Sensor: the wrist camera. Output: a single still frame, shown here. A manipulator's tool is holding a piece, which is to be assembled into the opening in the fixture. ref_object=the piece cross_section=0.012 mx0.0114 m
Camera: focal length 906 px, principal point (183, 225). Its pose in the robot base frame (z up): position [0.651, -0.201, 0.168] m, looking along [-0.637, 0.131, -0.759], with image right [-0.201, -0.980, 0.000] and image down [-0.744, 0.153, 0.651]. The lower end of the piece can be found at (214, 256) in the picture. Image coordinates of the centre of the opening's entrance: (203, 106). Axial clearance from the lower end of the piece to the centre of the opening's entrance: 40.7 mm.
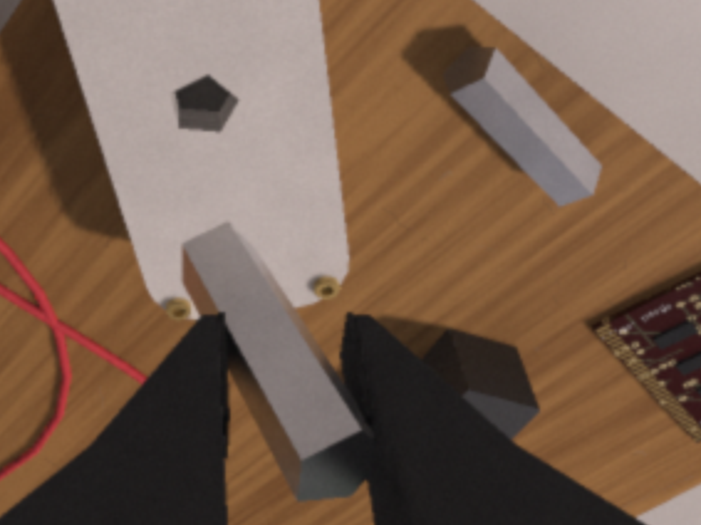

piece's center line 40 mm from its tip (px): (337, 463)
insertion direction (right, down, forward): [0.00, -0.65, 0.76]
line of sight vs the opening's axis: 33 degrees
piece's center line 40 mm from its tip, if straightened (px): (224, 492)
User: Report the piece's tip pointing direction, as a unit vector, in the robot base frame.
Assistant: [0.01, 0.33, -0.94]
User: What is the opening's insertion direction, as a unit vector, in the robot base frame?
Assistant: [0.00, 0.00, -1.00]
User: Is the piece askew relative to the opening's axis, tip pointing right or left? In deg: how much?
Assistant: left, 19 degrees
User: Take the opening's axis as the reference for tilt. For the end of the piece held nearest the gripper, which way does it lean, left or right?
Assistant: right
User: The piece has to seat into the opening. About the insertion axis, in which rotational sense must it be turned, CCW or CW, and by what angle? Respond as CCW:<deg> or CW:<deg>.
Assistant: CCW:12
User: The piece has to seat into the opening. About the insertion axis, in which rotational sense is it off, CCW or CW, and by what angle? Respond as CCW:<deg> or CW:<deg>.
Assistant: CW:12
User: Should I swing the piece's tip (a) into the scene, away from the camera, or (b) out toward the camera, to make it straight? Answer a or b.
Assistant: b
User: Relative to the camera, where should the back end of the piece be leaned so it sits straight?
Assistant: Away from the camera
